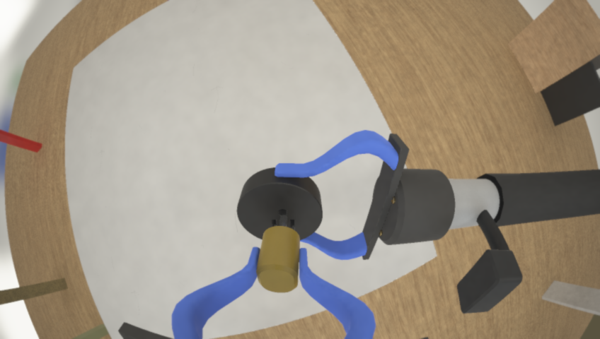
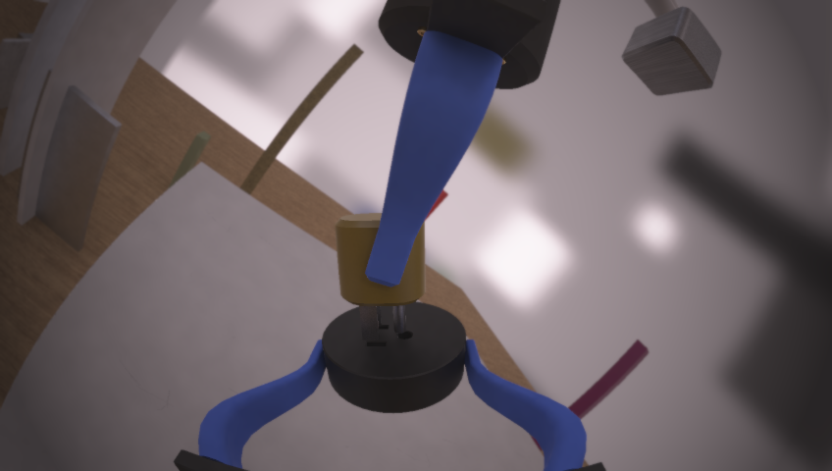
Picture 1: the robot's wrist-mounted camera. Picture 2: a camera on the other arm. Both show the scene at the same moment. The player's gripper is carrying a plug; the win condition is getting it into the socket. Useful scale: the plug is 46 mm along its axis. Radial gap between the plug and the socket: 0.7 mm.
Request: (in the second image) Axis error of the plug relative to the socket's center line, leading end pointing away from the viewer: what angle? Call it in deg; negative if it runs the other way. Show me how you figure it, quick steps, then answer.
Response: If it were straight, the plug would be seen about 58° from end-on
It's seen about 61° from end-on
Its rear end leans 61 - 58 = 3° away from the viewer, so its leading end points toward the viewer
Answer: -3

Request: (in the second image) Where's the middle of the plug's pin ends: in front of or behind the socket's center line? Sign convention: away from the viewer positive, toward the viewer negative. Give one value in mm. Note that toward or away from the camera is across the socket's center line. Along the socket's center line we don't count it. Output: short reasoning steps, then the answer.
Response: The second image: leading end at [385, 331], socket at [390, 334]
The first image: leading end at [284, 222], socket at [283, 218]
Let g be the gap along the axis, d the offset away from the second image's camera, and s the offset to the right in the second image
s ≈ -1.9 mm
In the second image it looks 1.4 mm out along the axis: 0.84 g + 0.54 d = 1.4
In the first image it looks 1.1 mm across the axis (right is positive): -0.98 d - 0.18 s = 1.1
Solving: g = 2.2 mm, d = -0.8 mm
Answer: -0.8
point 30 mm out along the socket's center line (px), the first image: [280, 254]
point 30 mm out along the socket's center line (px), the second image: [386, 266]
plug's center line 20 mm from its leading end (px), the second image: [382, 285]
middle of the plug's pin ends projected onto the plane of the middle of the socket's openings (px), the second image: [385, 336]
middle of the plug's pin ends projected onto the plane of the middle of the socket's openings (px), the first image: [284, 220]

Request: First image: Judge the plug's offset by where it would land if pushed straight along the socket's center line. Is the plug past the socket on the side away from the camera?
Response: Yes
